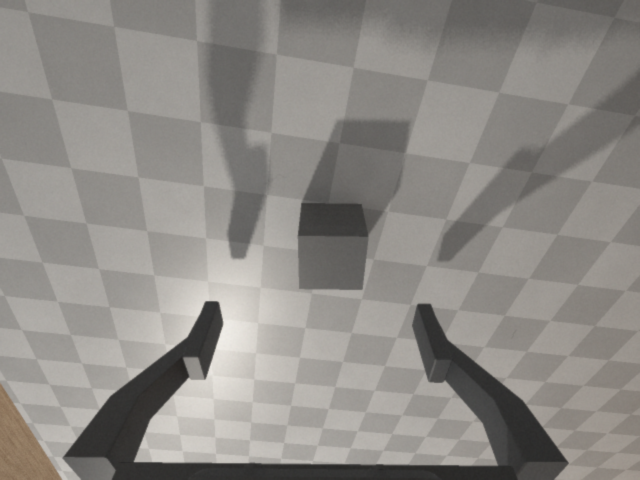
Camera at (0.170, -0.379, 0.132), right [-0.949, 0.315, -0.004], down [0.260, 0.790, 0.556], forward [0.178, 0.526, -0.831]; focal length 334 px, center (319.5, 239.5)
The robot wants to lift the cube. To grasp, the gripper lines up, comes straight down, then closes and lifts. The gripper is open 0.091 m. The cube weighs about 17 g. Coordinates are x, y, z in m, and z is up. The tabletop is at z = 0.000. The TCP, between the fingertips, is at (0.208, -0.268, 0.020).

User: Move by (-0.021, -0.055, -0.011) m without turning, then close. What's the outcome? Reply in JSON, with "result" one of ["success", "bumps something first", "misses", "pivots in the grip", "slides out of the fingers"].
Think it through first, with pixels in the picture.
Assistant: Open fingertips: (212, 187) and (438, 190)
Their height above the table: 0.009 m
Way in: clear.
Between the pads: nothing. They close 0.004 m to the side of it.
Answer: {"result": "misses"}
